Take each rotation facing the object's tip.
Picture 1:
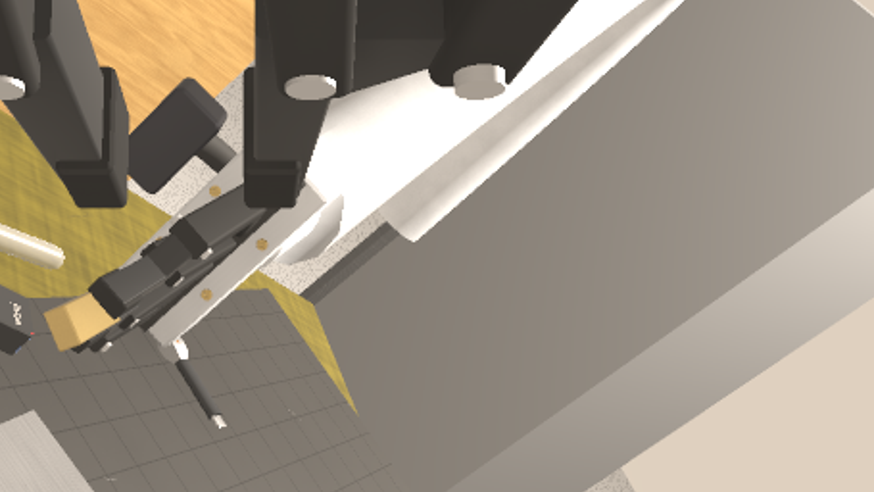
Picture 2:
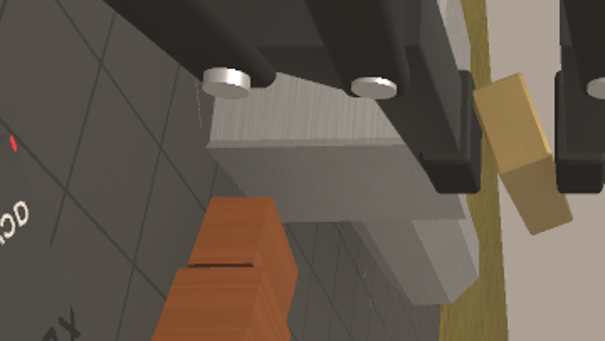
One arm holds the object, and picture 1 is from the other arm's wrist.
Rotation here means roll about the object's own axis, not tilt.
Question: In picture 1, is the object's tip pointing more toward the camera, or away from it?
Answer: Toward
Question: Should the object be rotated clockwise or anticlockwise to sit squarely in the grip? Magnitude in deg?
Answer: Anticlockwise, 20°
